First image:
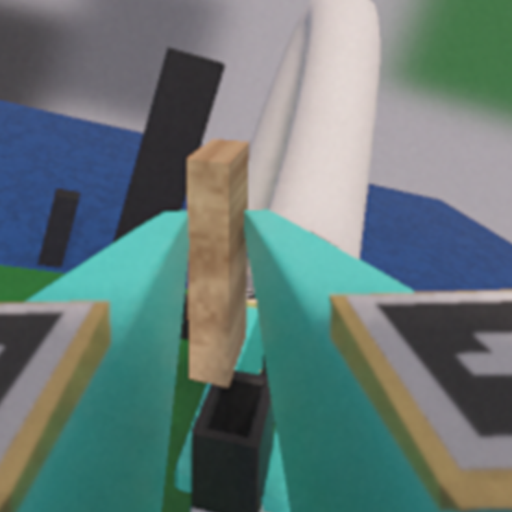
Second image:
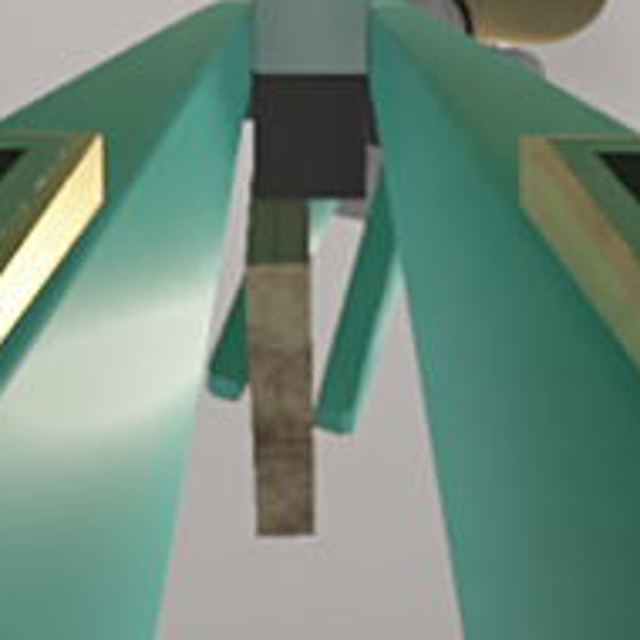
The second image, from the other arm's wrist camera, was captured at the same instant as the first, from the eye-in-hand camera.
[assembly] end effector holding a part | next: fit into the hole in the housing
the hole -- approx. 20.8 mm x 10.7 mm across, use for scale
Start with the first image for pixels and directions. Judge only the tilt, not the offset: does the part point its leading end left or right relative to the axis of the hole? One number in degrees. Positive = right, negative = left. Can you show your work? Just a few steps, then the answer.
Leading end at [219, 356]
50 mm back along its center line: [220, 183]
If it were straight, that would be at [222, 178]
The difference has a component of 1.5 px left
At about 3.8 px/mm, that's 1.5 / 3.8 = 0.4 mm
Its rear end leans asin(0.4 / 50) = 0° that way
Final answer: 0

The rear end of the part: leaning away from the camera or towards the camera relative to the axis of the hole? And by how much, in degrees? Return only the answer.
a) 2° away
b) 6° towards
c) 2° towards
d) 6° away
b

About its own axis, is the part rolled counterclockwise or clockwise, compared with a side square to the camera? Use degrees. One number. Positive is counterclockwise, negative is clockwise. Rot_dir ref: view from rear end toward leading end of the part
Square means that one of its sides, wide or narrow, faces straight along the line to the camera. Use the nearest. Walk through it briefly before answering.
Across its leading end, its midline runs from [202, 352] to [238, 360]
Square to the camera, that would run from [201, 355] to [238, 356]
So it's rolled about 16° clockwise
Final answer: -16

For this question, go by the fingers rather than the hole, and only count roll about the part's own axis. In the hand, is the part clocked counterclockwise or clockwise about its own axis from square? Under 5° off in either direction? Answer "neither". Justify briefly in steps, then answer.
Across its leading end, its midline runs from [202, 352] to [238, 360]
Square in the fingers, that would run from [201, 356] to [238, 356]
So it's rolled about 17° clockwise
Final answer: clockwise

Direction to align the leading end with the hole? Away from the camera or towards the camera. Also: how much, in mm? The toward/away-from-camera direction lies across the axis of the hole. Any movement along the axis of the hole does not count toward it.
towards, 3.4 mm

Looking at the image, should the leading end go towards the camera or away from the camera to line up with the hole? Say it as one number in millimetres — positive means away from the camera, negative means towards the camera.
-3.4

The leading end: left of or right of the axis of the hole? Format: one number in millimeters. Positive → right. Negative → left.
-4.7

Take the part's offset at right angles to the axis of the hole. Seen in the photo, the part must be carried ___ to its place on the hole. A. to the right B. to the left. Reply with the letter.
A
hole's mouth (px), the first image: [236, 402]
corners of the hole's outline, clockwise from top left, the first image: [226, 375], [262, 382], [248, 435], [206, 426]
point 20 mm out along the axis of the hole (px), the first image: [237, 332]
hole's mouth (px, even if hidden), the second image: [310, 146]
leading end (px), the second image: [278, 214]
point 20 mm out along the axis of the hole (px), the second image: [310, 252]
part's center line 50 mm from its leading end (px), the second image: [285, 436]
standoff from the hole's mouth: 11.0 mm
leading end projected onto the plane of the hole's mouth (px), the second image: [278, 154]
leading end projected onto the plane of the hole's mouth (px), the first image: [219, 393]

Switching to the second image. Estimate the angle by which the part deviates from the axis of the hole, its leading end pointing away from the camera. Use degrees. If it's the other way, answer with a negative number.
-6
